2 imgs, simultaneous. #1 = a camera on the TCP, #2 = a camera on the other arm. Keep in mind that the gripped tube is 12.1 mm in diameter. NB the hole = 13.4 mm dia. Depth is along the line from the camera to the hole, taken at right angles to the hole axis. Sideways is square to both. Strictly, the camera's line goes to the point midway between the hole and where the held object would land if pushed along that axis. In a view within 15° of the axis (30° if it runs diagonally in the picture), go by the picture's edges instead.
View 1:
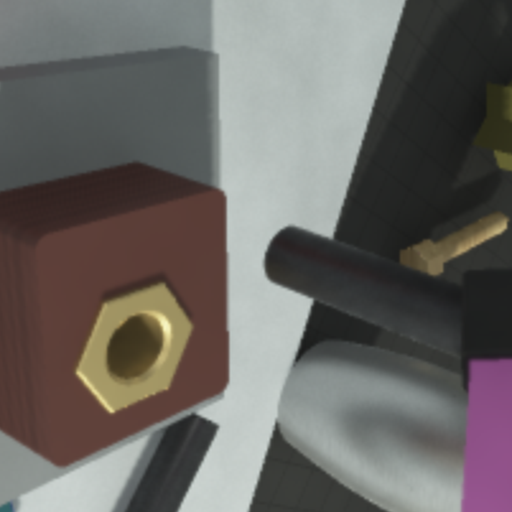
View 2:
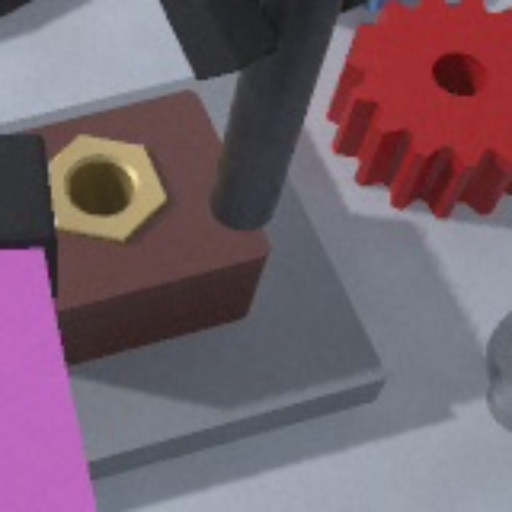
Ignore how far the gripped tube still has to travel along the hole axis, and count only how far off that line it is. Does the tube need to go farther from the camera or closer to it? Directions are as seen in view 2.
Farther from the camera, by 9.8 mm.
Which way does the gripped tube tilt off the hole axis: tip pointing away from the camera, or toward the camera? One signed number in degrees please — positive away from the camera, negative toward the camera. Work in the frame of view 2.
+3
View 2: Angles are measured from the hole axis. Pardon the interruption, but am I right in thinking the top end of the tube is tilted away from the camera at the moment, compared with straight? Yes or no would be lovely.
No
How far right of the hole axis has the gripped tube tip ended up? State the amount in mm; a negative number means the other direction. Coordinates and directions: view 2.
+26.9
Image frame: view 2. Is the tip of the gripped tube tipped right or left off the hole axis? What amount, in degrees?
1° right
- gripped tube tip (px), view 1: (285, 255)
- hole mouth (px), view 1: (139, 347)
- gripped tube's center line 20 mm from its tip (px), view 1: (364, 285)
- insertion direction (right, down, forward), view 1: [-0.82, -0.24, 0.53]
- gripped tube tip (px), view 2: (242, 202)
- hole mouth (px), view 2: (101, 185)
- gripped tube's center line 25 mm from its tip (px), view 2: (263, 127)
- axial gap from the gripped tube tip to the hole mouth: 17.8 mm
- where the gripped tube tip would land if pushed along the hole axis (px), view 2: (228, 252)
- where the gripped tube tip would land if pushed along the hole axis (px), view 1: (224, 232)
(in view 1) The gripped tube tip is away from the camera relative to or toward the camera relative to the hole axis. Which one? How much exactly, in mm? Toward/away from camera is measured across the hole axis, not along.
7.5 mm away
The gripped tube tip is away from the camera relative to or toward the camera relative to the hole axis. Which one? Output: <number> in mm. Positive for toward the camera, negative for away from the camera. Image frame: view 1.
-7.5
